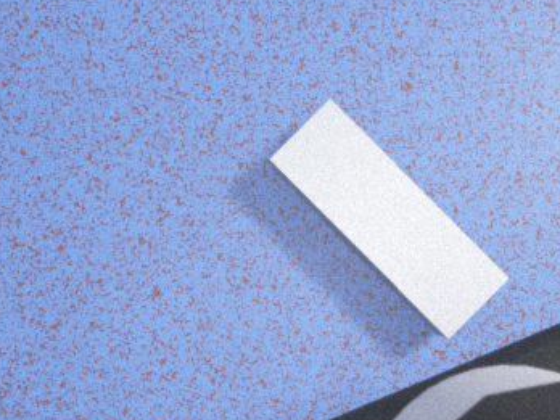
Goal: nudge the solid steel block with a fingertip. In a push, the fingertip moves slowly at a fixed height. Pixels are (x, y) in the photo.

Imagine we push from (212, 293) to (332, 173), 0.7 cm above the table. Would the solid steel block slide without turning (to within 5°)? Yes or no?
No
